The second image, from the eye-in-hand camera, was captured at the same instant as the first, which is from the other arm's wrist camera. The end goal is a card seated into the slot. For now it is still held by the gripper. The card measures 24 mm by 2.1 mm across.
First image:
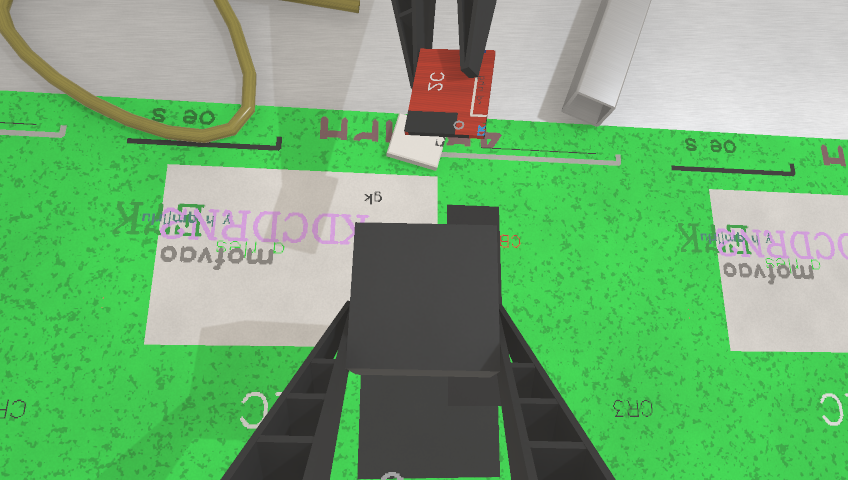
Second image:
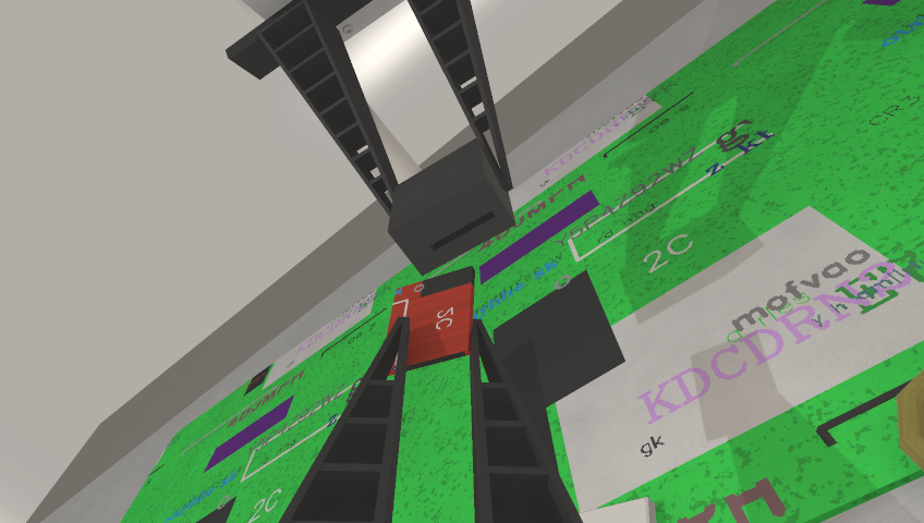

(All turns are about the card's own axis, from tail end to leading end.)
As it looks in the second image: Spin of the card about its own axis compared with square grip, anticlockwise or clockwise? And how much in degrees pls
Anticlockwise, 26°
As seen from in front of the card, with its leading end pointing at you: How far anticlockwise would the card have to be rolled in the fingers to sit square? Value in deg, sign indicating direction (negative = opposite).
26
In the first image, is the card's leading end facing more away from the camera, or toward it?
Toward
